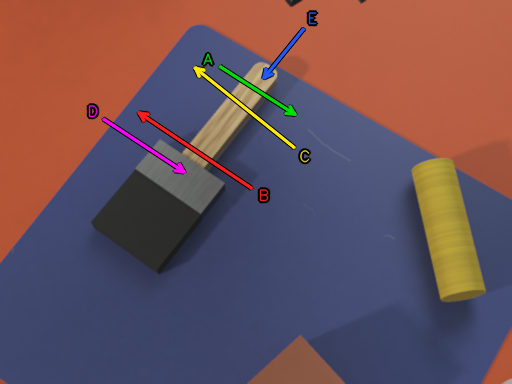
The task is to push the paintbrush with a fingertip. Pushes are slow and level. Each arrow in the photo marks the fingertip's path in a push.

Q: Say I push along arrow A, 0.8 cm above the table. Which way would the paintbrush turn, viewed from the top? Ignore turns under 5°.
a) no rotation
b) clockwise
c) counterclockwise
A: b

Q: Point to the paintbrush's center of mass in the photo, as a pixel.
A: [185, 173]
